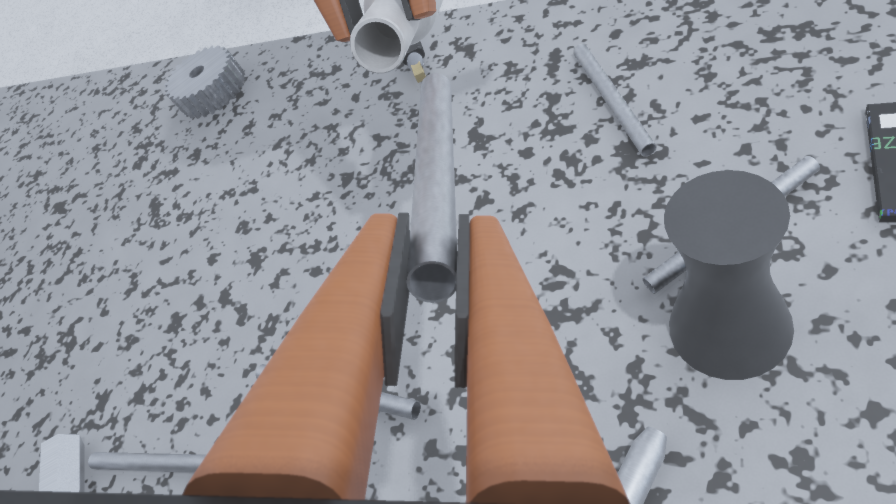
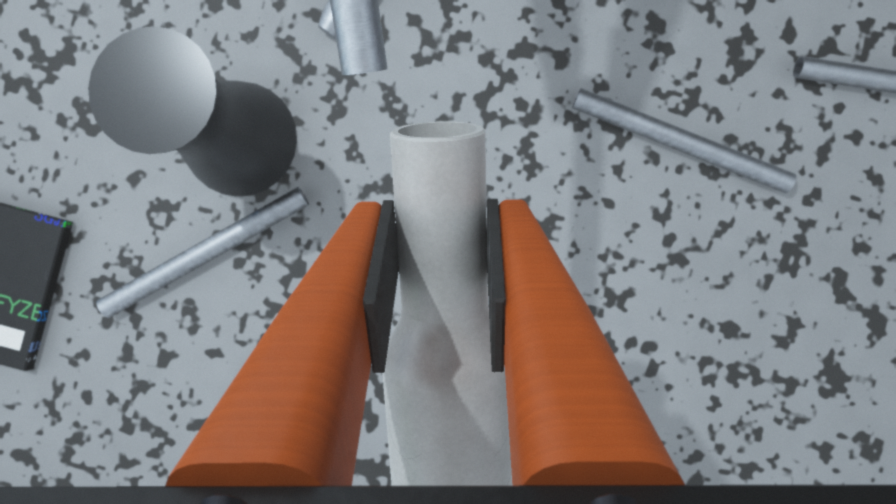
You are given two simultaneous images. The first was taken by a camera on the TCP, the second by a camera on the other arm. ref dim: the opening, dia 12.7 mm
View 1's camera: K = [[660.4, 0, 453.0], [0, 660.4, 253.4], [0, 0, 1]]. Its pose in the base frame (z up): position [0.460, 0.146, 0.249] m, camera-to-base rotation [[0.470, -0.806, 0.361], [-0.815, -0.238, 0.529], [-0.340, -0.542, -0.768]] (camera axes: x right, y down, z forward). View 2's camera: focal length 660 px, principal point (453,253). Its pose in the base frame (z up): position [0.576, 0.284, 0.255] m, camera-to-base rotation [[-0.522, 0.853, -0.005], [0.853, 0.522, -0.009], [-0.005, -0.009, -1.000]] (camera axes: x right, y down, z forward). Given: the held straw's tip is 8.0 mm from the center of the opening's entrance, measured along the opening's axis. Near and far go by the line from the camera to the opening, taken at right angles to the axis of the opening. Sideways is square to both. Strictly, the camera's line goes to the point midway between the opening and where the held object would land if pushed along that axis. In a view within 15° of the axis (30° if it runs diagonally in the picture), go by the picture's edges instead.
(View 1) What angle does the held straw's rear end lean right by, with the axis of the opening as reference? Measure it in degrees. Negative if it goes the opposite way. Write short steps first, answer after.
Tip at (436,88)
50 mm back along its center line: (434,173)
If it were straight, that would be at (412,171)
The difference has a component of 21.3 px right
At about 4.95 px/mm, that's 21.3 / 4.95 = 4.3 mm
Its rear end leans asin(4.3 / 50) = 5° that way, so its tip points left
Answer: 5
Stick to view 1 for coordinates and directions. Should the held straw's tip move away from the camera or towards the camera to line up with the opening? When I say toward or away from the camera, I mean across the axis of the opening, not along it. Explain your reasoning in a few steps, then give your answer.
View 1: tip at (436,88), opening at (377,45)
View 2: tip at (364,71), opening at (437,129)
Let g be the gap along the axis, d the offset away from view 1's camera, and s the offset to the right in view 1
s ≈ 18.5 mm
In view 1 it looks 0.6 mm out along the axis: 0.32 g + 0.94 d - 0.14 s = 0.6
In view 2 it looks 10.4 mm out along the axis: 0.98 g + 0.13 d + 0.13 s = 10.4
Solving: g = 8.1 mm, d = 0.6 mm
Answer: towards
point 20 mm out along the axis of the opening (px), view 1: (363,69)
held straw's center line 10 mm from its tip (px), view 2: (355,11)
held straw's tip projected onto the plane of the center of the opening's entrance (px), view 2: (368,117)
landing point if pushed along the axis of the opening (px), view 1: (438,78)
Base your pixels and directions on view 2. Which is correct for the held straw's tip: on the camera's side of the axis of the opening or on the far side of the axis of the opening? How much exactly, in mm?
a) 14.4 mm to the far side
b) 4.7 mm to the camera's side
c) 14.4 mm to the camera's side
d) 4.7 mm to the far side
a
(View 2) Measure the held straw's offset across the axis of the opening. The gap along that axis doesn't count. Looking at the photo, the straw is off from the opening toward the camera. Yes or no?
No
